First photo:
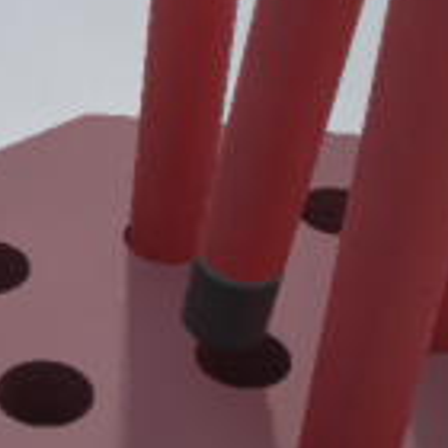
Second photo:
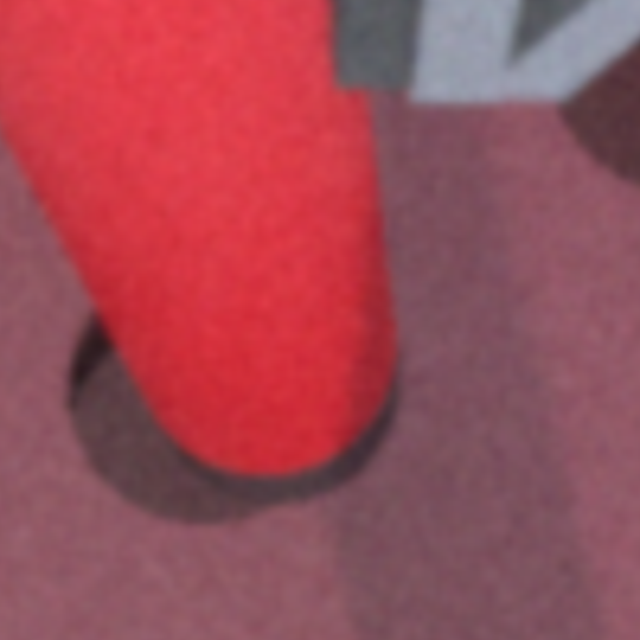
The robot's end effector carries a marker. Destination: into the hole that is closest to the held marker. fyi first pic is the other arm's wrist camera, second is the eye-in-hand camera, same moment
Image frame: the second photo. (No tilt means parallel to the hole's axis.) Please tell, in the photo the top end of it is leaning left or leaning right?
left

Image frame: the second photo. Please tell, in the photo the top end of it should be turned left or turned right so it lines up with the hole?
right

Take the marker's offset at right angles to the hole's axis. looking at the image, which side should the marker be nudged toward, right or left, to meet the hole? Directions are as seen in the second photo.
left

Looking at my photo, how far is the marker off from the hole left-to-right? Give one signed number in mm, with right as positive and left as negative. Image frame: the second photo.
+3 mm

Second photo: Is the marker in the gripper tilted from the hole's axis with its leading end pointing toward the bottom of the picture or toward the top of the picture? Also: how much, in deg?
down, 3 degrees

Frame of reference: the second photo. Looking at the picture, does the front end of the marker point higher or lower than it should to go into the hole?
lower
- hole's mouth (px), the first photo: [243, 356]
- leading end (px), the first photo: [222, 325]
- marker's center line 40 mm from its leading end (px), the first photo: [290, 71]
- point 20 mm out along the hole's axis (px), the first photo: [262, 234]
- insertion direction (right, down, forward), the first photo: [-0.04, 0.78, 0.63]
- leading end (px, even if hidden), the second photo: [277, 384]
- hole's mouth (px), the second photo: [204, 388]
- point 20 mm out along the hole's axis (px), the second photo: [217, 344]
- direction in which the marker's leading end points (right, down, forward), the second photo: [0.09, 0.09, 0.99]
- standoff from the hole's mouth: 4 mm
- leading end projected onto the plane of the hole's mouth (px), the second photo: [273, 393]
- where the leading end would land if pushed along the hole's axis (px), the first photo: [219, 350]

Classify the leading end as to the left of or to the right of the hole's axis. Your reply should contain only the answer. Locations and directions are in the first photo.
left
